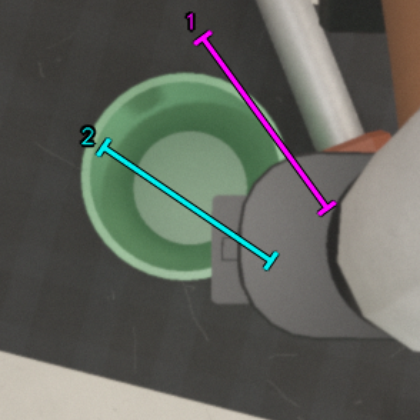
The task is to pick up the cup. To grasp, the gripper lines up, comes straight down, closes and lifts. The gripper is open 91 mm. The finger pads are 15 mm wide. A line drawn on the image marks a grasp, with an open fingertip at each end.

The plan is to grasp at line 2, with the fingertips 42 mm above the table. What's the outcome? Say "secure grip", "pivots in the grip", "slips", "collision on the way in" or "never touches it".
collision on the way in
